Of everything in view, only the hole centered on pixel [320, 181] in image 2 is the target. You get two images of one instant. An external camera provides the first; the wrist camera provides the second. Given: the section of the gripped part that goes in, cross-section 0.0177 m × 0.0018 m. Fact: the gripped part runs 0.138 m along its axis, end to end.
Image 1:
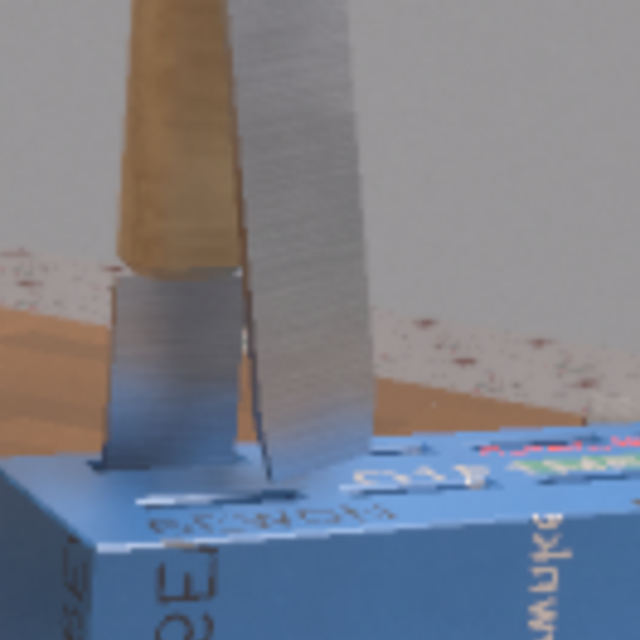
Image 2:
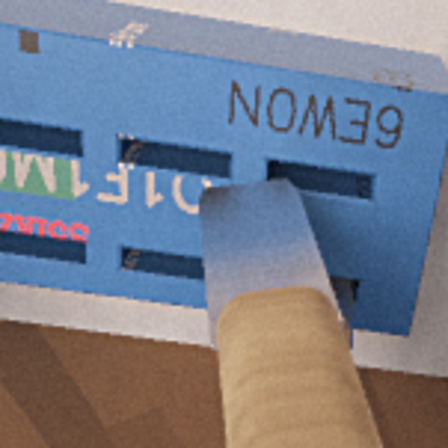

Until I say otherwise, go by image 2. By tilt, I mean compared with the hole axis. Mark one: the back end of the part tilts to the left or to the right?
right
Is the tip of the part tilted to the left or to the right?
The tip is tilted to the left.
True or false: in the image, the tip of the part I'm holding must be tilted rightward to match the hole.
True
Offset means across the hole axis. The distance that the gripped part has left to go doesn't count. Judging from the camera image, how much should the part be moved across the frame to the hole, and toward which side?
13.5 mm toward the right
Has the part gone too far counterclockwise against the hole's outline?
Yes
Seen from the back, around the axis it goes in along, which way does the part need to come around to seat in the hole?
Clockwise
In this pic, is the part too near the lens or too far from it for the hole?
Too far
